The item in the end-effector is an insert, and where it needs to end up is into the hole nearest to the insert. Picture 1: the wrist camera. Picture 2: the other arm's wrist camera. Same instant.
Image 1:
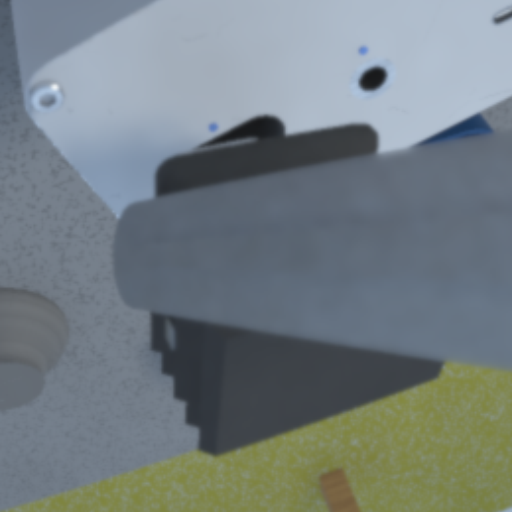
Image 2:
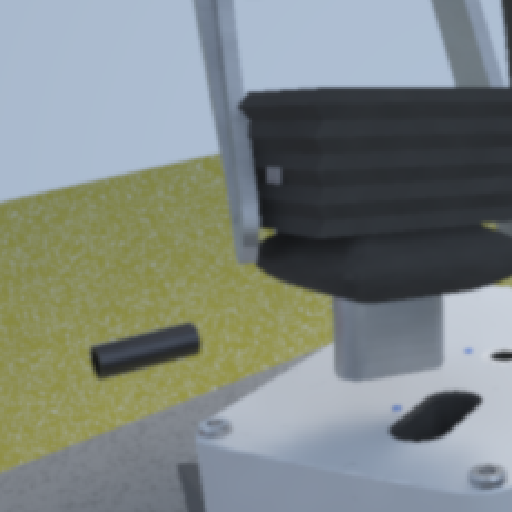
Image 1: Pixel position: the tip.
(215, 162)
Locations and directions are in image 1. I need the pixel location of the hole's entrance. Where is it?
(228, 152)
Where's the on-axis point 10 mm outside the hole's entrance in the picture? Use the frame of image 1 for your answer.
(242, 183)
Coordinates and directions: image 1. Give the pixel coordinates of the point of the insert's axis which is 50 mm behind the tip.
(337, 343)
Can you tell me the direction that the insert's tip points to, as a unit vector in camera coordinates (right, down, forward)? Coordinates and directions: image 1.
[-0.42, -0.66, 0.62]
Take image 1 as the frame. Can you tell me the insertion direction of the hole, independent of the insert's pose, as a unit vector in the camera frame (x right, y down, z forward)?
[-0.31, -0.75, 0.59]
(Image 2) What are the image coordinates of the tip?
(390, 371)
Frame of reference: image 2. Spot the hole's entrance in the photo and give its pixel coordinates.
(436, 415)
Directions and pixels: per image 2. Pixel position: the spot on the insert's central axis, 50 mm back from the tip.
(385, 111)
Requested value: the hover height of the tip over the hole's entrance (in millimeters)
9.1 mm
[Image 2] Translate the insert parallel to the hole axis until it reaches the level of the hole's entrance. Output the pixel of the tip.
(393, 414)
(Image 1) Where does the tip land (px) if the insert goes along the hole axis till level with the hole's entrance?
(203, 134)
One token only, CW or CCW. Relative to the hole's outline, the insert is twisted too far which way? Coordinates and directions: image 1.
CW
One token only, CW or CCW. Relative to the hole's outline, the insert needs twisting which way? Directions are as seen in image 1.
CCW
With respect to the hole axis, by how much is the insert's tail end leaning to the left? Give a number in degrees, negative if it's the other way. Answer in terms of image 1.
-8
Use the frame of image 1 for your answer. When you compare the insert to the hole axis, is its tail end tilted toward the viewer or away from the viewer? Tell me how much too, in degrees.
toward, 3°
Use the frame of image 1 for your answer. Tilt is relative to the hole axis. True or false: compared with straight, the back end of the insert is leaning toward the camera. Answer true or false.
true
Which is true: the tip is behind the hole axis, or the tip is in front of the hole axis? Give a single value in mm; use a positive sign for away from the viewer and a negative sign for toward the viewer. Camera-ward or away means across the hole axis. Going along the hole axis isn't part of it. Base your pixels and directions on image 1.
-7.9
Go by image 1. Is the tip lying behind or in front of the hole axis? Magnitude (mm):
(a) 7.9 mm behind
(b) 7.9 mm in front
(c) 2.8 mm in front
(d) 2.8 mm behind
b
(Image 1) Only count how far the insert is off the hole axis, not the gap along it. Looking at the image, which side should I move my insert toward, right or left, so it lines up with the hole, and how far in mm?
Right, 3.3 mm
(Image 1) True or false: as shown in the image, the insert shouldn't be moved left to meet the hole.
True
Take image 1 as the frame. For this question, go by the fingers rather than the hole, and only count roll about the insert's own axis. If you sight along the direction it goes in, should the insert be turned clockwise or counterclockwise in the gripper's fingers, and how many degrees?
Clockwise, 18 degrees
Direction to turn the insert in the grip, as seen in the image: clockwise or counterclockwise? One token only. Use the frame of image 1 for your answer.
clockwise
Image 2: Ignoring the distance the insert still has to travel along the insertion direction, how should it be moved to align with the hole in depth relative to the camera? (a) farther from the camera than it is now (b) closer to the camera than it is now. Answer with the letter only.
b
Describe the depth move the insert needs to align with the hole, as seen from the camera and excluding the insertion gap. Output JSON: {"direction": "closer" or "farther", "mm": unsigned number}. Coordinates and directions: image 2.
{"direction": "closer", "mm": 1.7}
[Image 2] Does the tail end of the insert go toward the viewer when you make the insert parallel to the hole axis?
yes
